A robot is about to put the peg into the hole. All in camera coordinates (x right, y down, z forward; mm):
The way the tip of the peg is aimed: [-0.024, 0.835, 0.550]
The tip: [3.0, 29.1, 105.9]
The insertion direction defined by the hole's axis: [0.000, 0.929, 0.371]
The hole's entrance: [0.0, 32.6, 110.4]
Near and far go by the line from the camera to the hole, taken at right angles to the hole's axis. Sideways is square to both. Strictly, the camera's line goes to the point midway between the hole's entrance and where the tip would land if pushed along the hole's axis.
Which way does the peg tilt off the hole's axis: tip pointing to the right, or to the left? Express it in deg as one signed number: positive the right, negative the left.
-2
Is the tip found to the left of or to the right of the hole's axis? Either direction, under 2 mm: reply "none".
right
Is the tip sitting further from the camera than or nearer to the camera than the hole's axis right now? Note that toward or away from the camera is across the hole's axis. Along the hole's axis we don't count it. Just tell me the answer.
nearer
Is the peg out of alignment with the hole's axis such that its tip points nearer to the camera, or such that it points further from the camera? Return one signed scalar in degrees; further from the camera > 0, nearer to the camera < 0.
+12
